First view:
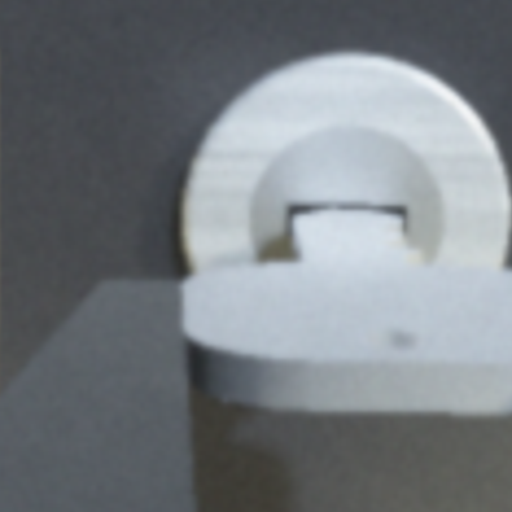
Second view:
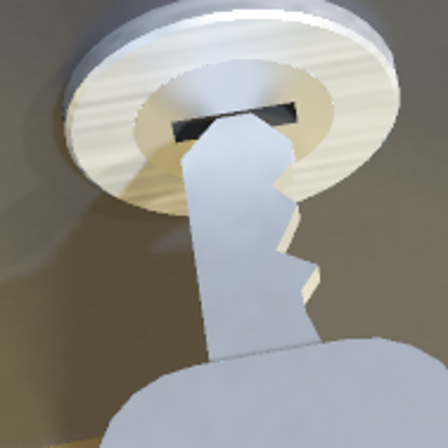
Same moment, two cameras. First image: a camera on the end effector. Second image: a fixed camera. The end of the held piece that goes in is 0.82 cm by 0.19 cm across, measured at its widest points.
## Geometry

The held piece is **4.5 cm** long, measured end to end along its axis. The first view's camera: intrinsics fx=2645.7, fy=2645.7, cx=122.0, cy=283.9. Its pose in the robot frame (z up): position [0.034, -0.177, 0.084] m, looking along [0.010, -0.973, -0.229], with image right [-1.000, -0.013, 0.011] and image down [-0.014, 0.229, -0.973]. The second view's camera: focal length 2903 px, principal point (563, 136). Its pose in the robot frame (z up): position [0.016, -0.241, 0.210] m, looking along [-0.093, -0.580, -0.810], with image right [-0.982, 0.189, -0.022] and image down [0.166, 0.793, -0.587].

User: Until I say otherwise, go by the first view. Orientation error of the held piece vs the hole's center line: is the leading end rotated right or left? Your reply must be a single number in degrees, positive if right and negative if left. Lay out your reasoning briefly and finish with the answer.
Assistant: Leading end at (347, 222)
30 mm back along its center line: (381, 321)
If it were straight, that would be at (381, 322)
The difference has a component of 0.0 px right
At about 16.22 px/mm, that's 0.0 / 16.22 = 0.0 mm
Its tail end leans asin(0.0 / 30) = 0° that way
Answer: 0
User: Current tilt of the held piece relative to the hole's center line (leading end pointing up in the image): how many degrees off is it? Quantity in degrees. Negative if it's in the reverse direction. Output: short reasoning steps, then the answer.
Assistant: Leading end at (347, 222)
30 mm back along its center line: (381, 321)
If it were straight, that would be at (381, 322)
The difference has a component of 0.0 px up in the image
At about 15.72 px/mm, that's 0.0 / 15.72 = 0.0 mm
Its tail end leans asin(0.0 / 30) = 0° that way
Answer: 0
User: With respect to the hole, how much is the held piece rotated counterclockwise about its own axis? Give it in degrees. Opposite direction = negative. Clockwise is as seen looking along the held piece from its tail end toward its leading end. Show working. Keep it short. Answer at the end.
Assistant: Across its leading end, its midline runs from (330, 221) to (364, 222)
Matched to the hole, that would run from (330, 221) to (364, 222)
So it's rolled about 0°
Answer: 0
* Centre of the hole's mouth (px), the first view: (346, 220)
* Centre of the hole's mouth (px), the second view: (234, 121)
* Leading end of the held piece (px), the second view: (235, 123)
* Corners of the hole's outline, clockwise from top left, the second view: (170, 121), (294, 101), (298, 122), (175, 142)
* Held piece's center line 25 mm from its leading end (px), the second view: (282, 423)
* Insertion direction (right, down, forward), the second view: [-0.19, -0.79, 0.58]
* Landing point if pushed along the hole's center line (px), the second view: (235, 122)
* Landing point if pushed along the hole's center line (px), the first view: (347, 221)
